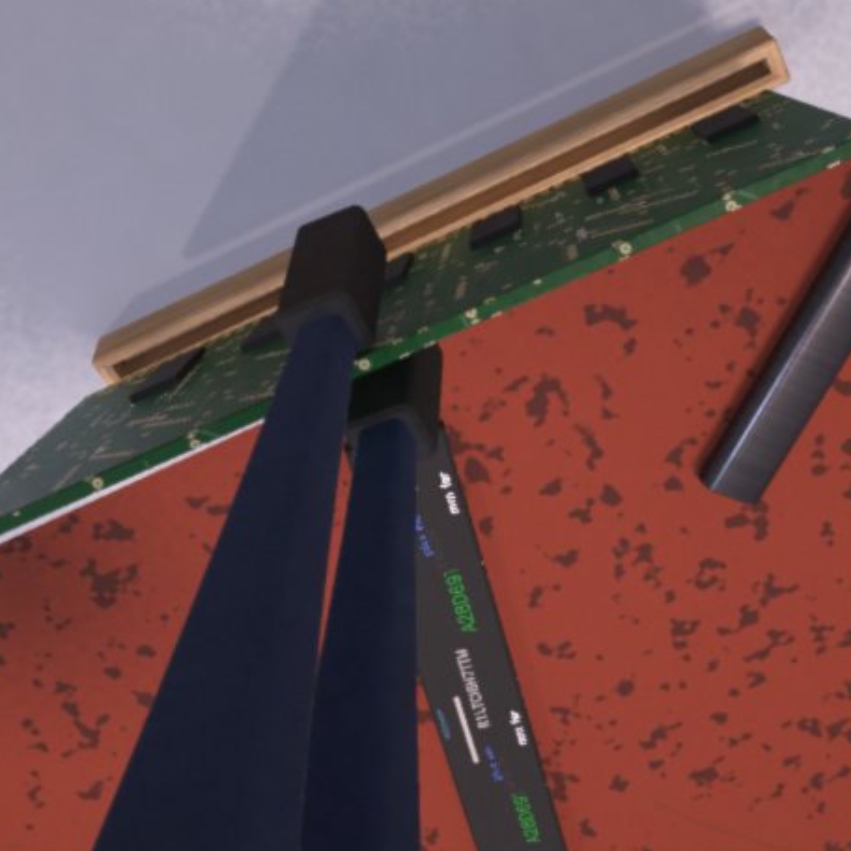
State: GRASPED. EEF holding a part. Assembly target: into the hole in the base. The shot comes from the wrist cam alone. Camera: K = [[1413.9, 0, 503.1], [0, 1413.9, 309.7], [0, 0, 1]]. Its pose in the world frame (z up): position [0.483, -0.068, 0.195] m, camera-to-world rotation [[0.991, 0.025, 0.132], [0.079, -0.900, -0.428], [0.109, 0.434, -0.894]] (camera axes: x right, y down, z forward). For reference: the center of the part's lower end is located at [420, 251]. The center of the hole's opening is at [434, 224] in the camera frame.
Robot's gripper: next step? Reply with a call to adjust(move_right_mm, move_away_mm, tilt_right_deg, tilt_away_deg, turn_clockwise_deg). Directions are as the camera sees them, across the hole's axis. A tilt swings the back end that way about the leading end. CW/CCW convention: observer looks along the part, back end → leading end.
adjust(2.4, -0.2, 5, 14, -1)

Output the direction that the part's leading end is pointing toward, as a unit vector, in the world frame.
[0.14, -0.23, -0.96]

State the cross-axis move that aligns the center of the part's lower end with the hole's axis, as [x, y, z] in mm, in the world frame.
[2.4, 0.6, 0.0]

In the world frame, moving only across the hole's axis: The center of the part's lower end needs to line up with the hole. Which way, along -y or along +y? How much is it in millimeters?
+y, 0.6 mm
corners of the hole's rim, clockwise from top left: [121, 362], [755, 64], [761, 80], [130, 376]
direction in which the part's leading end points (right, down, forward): [0.01, -0.21, 0.98]
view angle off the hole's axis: 22.6°
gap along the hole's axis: 7.8 mm
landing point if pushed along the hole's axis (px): [416, 228]
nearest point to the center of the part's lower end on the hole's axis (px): [439, 247]
